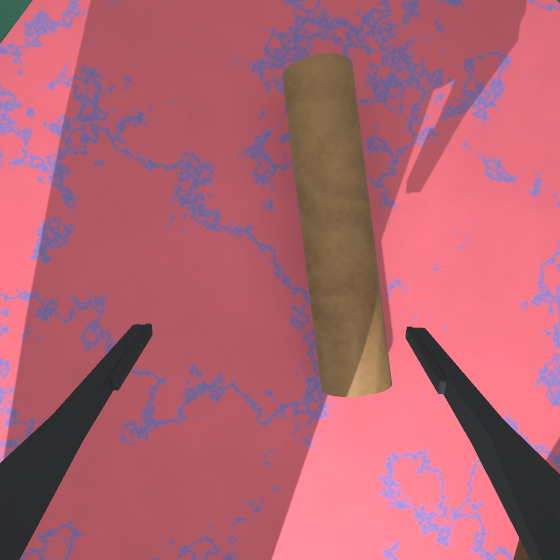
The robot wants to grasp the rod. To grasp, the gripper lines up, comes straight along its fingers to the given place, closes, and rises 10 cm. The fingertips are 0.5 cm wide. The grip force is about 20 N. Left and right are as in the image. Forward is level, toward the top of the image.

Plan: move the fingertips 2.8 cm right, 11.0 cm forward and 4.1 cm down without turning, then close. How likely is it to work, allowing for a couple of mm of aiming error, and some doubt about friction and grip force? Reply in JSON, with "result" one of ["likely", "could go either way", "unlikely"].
{"result": "could go either way"}
